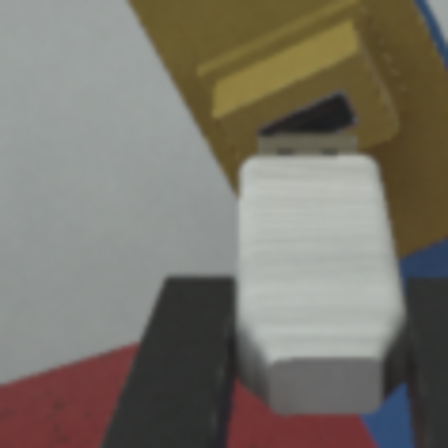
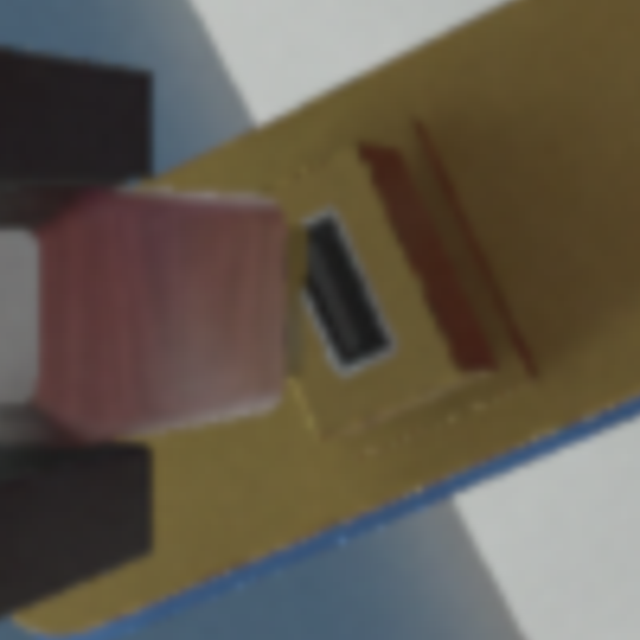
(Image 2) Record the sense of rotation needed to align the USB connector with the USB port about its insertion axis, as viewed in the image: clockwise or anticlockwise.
anticlockwise
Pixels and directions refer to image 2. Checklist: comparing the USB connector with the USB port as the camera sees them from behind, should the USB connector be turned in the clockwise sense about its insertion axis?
No
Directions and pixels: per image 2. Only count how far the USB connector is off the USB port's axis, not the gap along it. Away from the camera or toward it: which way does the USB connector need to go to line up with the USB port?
toward
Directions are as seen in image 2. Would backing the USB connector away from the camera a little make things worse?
Yes
